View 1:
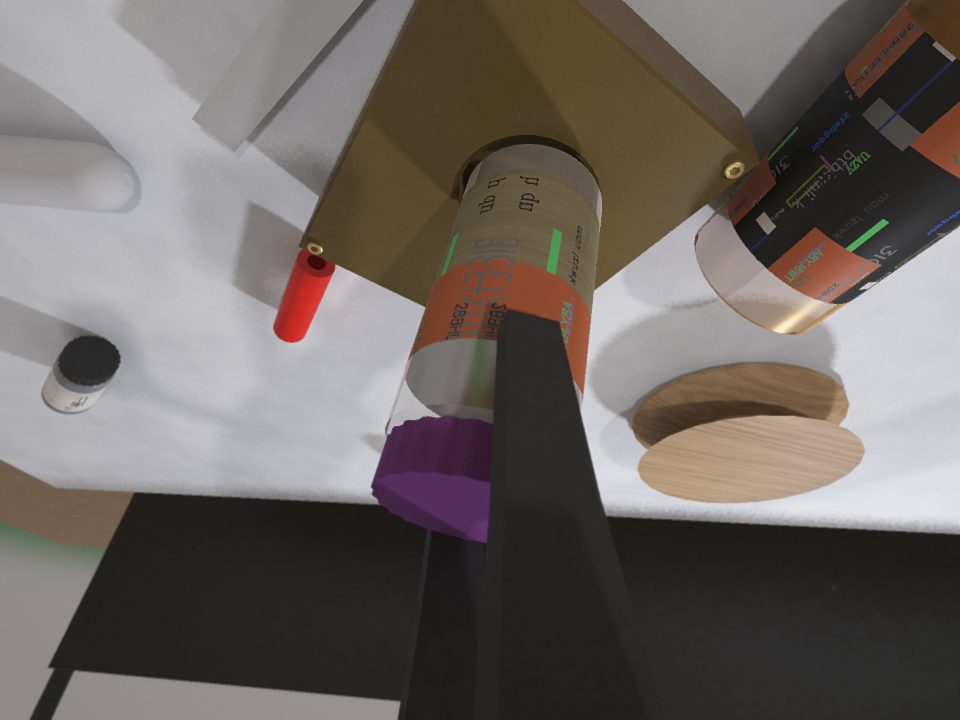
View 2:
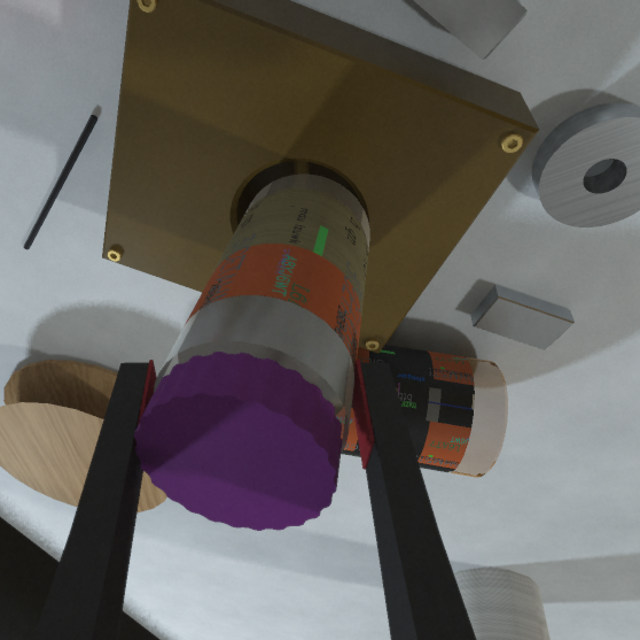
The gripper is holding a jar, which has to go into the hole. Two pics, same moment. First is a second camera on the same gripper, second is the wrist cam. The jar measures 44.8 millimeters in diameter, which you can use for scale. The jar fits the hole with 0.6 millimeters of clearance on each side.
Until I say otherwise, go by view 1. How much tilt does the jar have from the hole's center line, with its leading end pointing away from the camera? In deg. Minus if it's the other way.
-1.0

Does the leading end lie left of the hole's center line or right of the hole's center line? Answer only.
Right

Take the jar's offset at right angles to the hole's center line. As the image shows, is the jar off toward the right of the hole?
Yes

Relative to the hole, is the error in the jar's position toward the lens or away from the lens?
Toward the lens

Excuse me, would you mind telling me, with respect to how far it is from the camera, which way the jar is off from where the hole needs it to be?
Too near the camera

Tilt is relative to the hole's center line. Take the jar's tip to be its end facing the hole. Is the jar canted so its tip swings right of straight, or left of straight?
Right

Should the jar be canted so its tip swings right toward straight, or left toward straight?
Left

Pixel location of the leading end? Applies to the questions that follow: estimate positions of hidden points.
(533, 202)

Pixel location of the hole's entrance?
(525, 204)

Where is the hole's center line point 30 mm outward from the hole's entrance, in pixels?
(521, 267)

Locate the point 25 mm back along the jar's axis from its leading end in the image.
(521, 255)

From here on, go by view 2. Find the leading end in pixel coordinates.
(306, 232)

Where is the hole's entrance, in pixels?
(298, 224)

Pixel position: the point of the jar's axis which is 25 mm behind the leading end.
(295, 268)

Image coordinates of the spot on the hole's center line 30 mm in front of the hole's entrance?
(287, 275)

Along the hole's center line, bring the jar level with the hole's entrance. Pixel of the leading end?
(307, 229)

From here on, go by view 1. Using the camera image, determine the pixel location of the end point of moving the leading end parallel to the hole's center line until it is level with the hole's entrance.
(533, 198)

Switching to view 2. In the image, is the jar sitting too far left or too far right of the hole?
Right

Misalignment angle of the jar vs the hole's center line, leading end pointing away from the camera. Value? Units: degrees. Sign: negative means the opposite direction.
5.3

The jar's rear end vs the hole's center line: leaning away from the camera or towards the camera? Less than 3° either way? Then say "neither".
Towards
